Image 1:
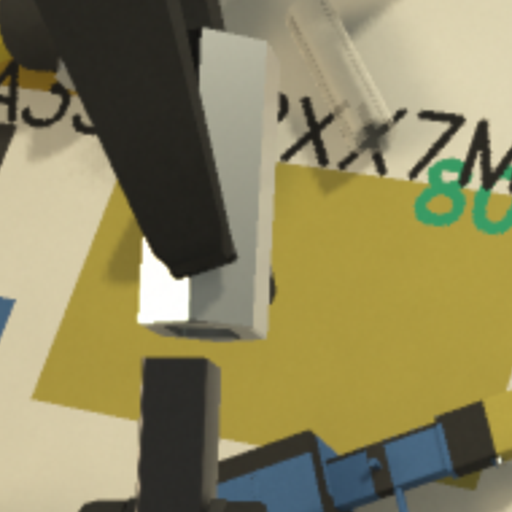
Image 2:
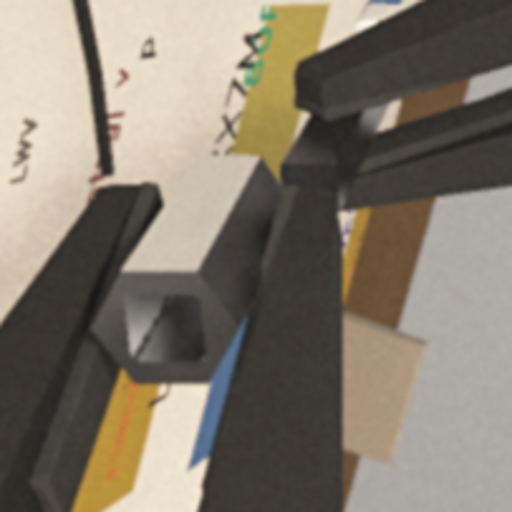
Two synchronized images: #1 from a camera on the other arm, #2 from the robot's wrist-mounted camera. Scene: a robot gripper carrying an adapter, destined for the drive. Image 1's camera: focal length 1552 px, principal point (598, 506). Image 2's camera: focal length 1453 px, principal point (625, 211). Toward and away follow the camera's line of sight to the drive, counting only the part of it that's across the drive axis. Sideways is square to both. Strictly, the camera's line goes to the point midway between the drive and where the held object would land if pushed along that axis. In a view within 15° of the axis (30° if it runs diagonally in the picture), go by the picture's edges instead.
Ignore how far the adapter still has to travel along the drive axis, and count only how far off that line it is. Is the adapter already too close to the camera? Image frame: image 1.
No

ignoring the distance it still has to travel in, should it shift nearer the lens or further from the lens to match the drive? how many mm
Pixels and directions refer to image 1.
nearer the lens, 7.0 mm

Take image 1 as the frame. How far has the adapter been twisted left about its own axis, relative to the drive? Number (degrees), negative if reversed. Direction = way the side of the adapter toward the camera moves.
0.0

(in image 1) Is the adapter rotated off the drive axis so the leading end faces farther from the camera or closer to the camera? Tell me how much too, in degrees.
Farther, 2.9°

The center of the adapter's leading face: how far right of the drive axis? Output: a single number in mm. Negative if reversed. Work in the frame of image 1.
+2.0

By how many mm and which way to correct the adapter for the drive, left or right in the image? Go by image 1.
2.0 mm left
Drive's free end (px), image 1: (182, 363)
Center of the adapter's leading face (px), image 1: (204, 332)
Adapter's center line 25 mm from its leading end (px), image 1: (216, 94)
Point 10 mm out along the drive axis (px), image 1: (186, 263)
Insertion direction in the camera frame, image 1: [-0.01, 1.00, -0.10]
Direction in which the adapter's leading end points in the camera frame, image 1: [-0.04, 1.00, -0.05]
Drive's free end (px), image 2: (309, 190)
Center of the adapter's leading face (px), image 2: (234, 204)
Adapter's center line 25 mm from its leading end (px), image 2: (178, 305)
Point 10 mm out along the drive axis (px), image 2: (290, 227)
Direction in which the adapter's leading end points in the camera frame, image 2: [-0.04, -0.38, 0.92]
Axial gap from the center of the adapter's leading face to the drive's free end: 4.6 mm
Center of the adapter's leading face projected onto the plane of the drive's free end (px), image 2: (244, 187)
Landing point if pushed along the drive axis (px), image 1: (202, 376)
